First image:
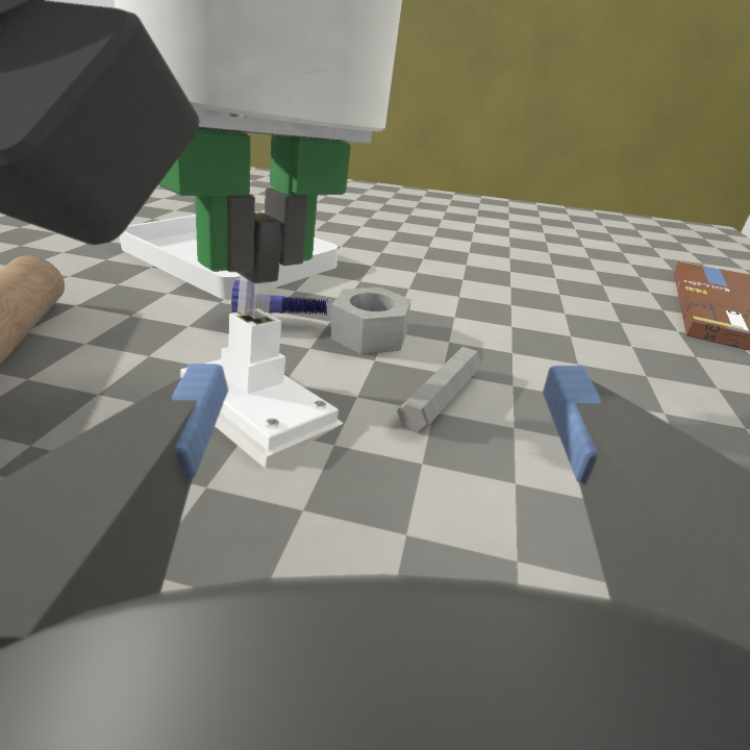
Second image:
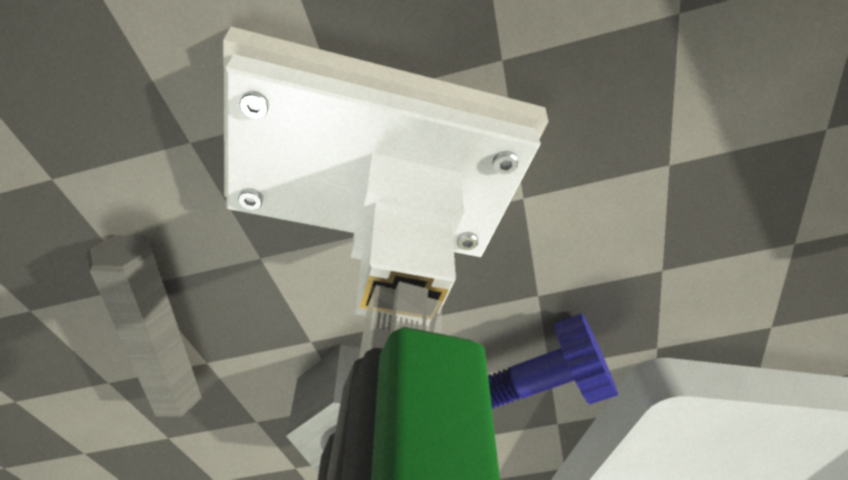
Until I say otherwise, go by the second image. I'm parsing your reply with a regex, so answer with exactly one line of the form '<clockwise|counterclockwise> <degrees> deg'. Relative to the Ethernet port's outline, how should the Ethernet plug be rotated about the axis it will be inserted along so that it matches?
counterclockwise 3 deg
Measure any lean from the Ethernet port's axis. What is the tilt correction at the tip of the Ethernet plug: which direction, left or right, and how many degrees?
Left, 3°
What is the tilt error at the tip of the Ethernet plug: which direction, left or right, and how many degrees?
Right, 3°
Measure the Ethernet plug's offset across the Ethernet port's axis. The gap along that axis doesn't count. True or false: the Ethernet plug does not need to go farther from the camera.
False
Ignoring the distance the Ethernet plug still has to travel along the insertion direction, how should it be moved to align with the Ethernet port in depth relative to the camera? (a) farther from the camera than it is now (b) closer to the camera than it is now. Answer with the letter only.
a
